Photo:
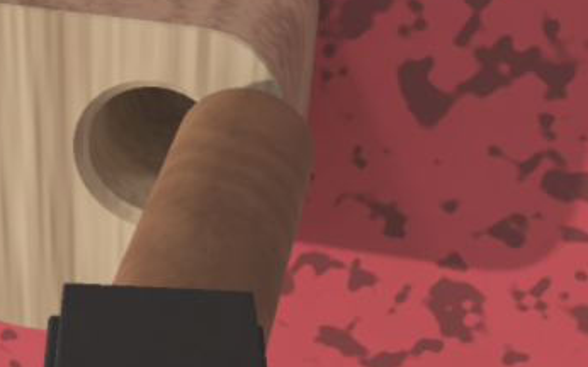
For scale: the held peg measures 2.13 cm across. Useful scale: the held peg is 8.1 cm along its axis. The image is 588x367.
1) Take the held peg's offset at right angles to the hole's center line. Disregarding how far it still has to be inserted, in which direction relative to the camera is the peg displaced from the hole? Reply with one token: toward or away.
toward

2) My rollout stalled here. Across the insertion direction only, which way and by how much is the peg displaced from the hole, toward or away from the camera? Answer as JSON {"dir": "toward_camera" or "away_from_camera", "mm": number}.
{"dir": "toward_camera", "mm": 10}
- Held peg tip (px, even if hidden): (247, 145)
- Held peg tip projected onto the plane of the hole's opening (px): (249, 139)
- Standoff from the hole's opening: 2 mm
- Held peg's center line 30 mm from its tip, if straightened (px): (208, 251)
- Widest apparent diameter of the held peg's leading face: 116 px
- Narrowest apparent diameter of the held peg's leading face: 100 px
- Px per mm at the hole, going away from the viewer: 5.3
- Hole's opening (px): (154, 158)
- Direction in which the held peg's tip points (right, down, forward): [0.23, -0.59, 0.77]
